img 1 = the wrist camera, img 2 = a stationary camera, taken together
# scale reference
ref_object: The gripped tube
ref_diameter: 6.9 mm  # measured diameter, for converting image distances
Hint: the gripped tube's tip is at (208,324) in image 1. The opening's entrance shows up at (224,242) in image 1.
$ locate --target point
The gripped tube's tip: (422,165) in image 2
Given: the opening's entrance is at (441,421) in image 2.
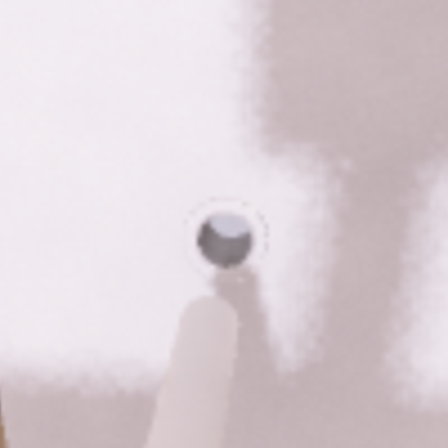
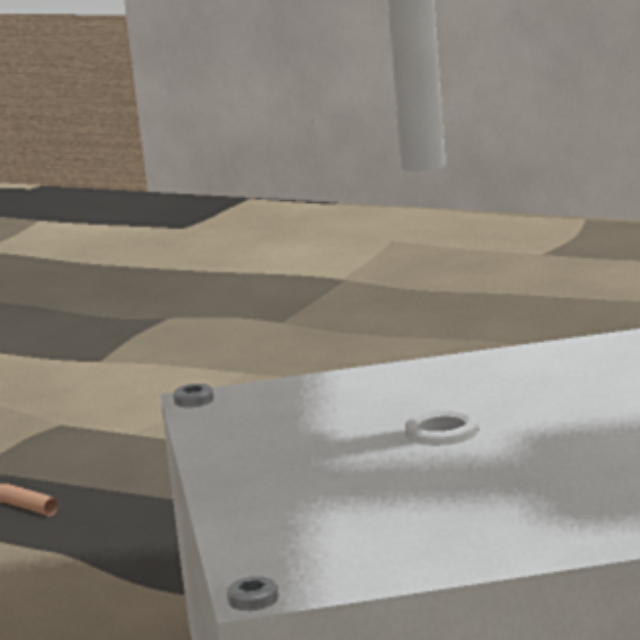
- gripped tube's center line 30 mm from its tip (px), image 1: (192,407)
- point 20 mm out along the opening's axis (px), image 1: (216,277)
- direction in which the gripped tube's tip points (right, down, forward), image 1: [0.05, -0.27, 0.96]
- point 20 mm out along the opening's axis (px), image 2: (432,302)
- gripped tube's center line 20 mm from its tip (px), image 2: (413,34)
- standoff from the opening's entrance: 42.1 mm
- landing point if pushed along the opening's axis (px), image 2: (441,421)
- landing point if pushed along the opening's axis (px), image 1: (227,242)
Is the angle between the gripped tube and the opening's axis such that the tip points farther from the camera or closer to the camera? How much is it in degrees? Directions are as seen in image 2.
0°
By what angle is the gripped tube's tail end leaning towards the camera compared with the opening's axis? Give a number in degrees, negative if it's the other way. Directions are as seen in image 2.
0
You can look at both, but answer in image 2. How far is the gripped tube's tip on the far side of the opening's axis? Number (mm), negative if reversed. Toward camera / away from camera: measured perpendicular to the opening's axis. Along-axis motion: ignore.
-0.3
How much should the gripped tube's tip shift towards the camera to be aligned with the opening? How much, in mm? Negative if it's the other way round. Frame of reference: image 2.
-0.3
